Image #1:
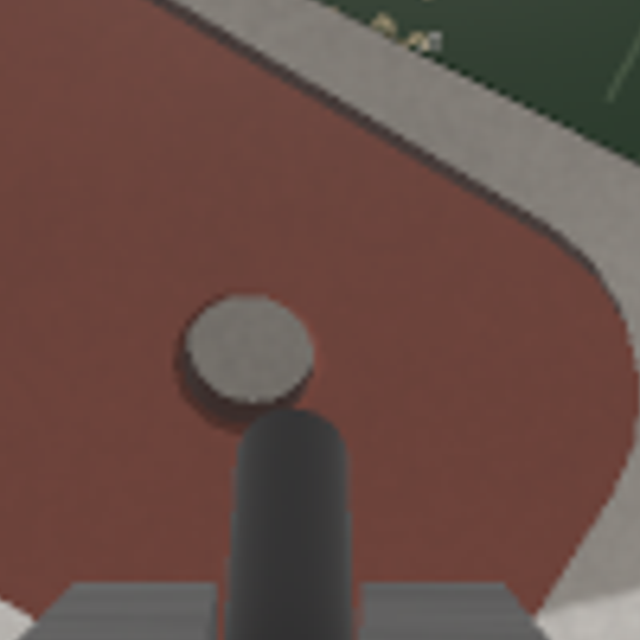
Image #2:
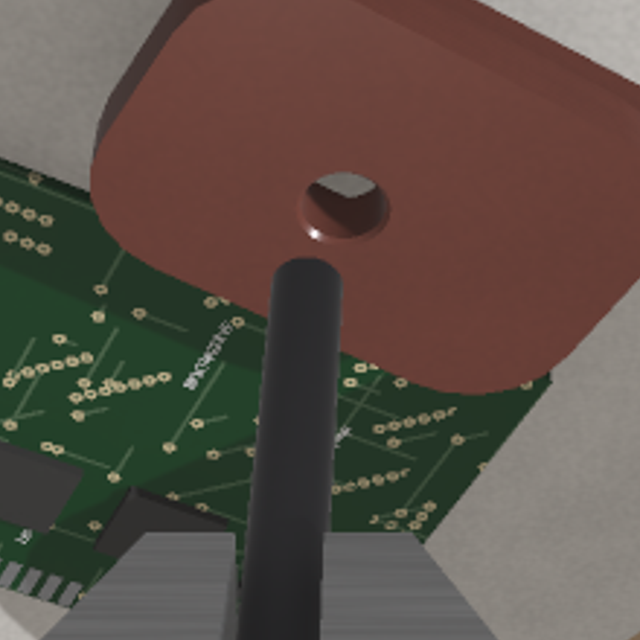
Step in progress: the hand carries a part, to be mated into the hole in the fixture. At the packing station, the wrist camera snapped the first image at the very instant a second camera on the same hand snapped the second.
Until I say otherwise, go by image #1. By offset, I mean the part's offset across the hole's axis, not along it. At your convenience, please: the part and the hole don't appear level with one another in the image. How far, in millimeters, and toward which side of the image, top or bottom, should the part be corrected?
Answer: Toward the top, 2.1 mm
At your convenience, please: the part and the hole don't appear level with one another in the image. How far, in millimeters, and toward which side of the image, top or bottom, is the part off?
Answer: Toward the bottom, 2.1 mm
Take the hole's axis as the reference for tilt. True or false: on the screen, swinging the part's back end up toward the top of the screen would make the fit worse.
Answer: False
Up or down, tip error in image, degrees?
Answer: Up 4°
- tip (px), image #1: (292, 462)
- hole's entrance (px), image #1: (248, 362)
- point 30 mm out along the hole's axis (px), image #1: (213, 531)
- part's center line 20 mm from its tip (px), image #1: (289, 625)
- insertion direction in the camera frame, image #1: [0.00, -0.15, 0.99]
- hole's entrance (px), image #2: (343, 209)
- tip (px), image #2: (307, 285)
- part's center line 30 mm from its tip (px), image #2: (282, 606)
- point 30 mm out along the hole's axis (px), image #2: (339, 515)
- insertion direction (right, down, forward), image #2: [0.00, -0.66, 0.76]
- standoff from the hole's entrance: 10.8 mm
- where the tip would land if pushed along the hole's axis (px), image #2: (310, 187)
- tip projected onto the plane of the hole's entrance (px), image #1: (299, 406)
